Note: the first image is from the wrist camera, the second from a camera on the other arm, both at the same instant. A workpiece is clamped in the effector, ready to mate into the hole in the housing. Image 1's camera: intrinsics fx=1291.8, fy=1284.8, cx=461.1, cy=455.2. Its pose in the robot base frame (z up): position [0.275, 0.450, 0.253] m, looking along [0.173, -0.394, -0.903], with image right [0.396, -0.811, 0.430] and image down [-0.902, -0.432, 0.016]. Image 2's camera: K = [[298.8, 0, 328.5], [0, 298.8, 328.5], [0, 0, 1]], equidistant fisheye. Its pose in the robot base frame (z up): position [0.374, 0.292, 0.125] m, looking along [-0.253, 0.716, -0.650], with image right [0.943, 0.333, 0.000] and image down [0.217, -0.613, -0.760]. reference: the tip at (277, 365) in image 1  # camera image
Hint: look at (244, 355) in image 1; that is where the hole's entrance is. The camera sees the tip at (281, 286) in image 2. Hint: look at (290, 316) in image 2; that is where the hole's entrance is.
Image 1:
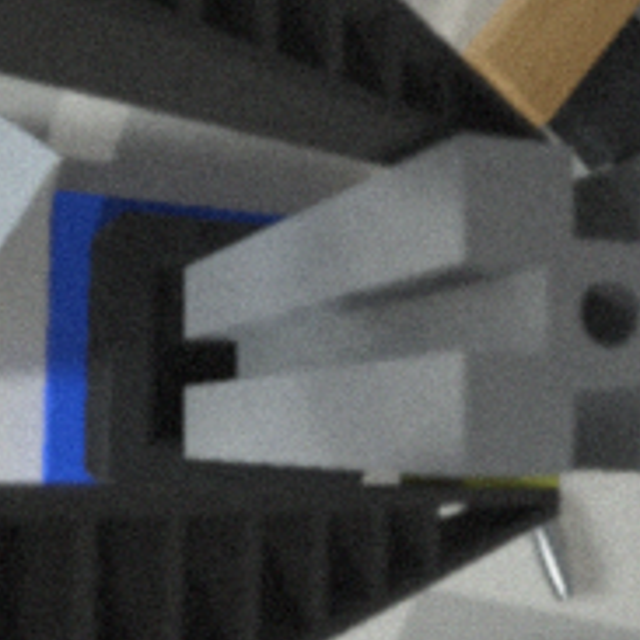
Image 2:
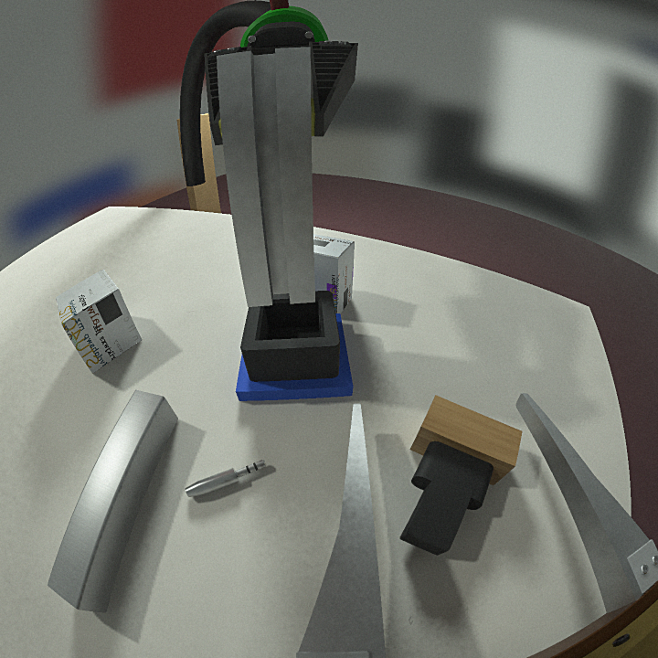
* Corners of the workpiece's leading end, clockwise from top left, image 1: (185, 268), (363, 278), (363, 456), (186, 457)
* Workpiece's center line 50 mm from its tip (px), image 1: (394, 346)
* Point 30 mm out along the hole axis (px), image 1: (298, 344)
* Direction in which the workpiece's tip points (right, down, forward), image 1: [-0.43, -0.02, 0.90]
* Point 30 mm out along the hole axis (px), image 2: (285, 265)
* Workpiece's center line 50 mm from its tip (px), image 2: (272, 182)
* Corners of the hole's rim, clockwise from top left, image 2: (264, 301), (318, 298), (321, 334), (258, 338)
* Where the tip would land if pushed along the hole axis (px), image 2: (285, 317)
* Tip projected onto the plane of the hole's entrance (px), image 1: (245, 370)
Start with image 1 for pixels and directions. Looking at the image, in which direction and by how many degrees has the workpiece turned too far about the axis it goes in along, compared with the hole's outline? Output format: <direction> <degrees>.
counterclockwise 2
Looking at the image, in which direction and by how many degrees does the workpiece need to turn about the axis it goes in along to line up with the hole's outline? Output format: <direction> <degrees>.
clockwise 2
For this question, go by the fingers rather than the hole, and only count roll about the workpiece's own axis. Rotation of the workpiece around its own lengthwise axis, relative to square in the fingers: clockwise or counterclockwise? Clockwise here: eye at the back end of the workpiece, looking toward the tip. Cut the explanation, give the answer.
Counterclockwise
